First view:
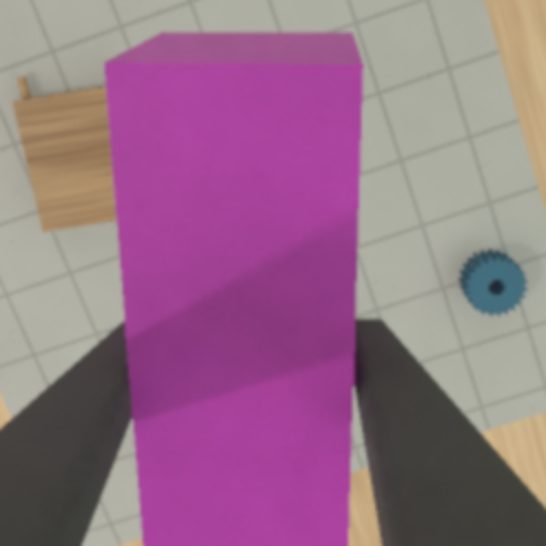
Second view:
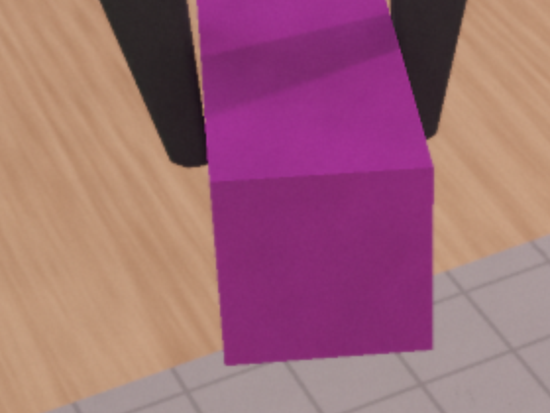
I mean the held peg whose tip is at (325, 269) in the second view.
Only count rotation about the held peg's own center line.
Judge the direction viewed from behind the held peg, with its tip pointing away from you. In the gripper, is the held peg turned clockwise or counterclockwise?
Counterclockwise

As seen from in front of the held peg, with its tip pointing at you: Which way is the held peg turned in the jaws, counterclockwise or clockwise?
Clockwise

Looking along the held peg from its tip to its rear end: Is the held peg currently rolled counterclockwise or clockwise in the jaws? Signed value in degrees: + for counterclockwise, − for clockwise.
-3
